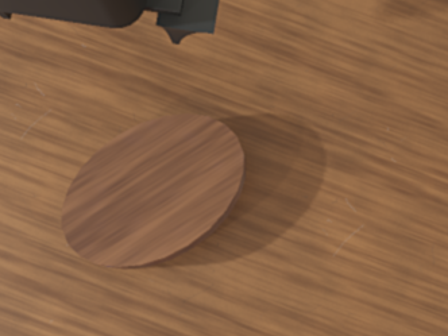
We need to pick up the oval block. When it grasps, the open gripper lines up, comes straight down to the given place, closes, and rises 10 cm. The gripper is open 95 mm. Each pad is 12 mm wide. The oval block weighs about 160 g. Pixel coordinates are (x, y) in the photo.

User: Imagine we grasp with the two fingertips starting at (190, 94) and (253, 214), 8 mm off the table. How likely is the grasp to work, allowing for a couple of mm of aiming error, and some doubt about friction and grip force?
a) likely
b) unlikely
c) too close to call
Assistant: c
